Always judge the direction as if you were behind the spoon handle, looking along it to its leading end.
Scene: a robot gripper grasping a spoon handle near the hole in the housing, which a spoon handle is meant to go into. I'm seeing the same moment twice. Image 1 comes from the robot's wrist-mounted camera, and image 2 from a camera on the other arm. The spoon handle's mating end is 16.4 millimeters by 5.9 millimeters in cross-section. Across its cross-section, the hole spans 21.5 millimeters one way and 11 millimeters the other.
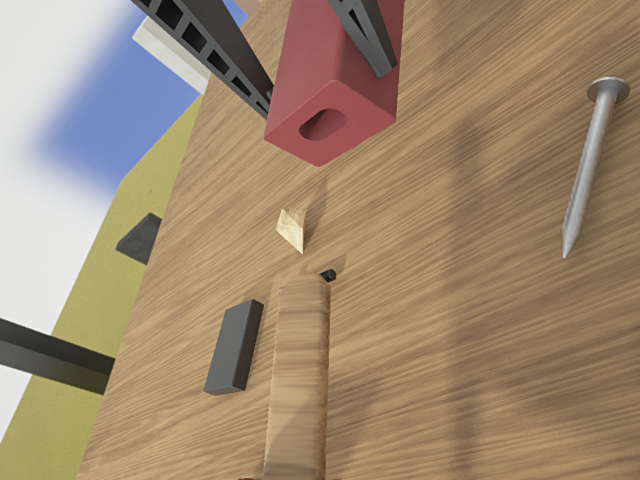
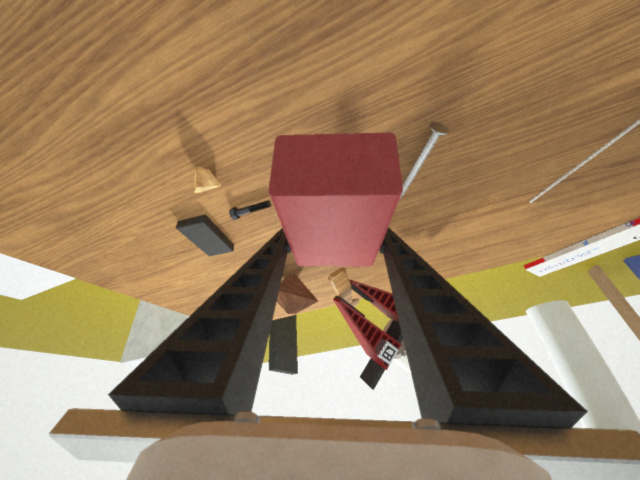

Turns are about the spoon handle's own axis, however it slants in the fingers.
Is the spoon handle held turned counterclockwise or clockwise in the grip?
counterclockwise
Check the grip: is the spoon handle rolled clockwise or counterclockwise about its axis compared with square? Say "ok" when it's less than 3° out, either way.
counterclockwise
